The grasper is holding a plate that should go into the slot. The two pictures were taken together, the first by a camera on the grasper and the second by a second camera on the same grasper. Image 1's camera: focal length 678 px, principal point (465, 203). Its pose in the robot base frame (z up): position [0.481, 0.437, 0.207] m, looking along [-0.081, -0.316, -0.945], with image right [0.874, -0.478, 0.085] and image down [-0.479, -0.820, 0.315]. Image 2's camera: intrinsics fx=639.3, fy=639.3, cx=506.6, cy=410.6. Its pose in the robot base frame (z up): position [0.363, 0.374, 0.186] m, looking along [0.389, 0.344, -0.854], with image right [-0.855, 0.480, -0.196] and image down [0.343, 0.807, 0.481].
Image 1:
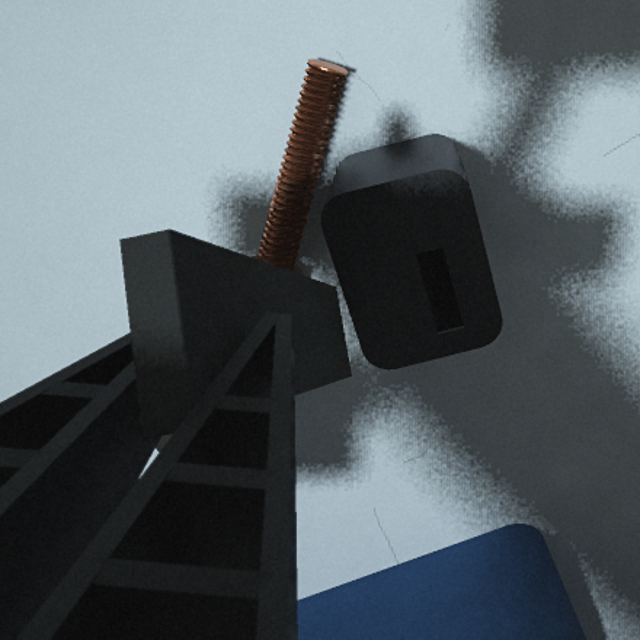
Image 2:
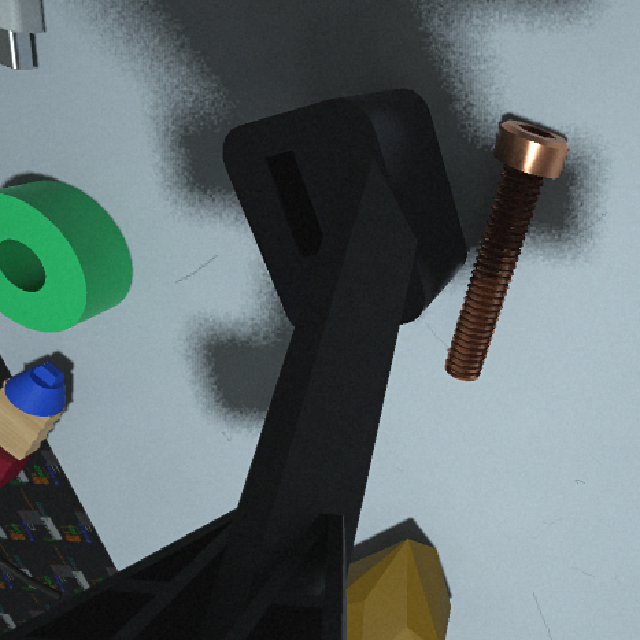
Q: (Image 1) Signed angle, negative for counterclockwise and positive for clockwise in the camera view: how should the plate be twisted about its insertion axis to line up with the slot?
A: -2°
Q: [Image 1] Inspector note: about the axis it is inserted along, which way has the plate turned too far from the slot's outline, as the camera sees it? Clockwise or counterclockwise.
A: clockwise
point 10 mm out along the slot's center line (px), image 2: (275, 215)
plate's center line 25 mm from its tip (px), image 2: (361, 293)
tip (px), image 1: (332, 333)
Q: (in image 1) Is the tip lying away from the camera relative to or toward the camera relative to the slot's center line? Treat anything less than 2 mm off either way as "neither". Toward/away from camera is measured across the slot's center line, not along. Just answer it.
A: away
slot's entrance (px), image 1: (440, 291)
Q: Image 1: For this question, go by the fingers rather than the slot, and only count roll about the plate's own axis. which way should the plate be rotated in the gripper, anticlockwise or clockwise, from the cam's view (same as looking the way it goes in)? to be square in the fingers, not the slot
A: clockwise
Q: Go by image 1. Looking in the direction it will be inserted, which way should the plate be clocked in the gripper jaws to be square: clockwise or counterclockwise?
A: Clockwise
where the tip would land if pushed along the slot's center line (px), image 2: (405, 192)
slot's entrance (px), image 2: (297, 206)
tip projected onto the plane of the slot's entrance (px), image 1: (337, 308)
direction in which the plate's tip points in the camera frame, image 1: [0.01, 0.19, 0.98]
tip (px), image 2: (384, 203)
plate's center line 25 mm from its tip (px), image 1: (308, 333)
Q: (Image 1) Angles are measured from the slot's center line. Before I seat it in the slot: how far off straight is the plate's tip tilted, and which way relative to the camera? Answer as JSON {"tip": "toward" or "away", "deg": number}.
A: {"tip": "away", "deg": 29}
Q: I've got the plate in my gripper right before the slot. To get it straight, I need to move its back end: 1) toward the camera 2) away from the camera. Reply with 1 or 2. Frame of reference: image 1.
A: 2
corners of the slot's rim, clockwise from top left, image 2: (264, 157), (291, 150), (328, 252), (302, 257)
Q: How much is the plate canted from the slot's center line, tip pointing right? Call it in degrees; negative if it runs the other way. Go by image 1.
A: +7
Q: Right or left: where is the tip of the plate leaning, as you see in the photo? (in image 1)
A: right
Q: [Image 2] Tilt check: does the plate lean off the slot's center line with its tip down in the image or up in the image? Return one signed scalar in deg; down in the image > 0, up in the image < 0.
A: -29
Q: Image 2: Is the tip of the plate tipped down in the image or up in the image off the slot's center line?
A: up
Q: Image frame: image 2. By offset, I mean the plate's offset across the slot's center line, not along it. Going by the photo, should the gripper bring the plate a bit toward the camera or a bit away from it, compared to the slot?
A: A bit away from the camera, 26.8 mm.
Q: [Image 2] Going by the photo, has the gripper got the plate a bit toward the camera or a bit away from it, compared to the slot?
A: A bit toward the camera, 26.8 mm.
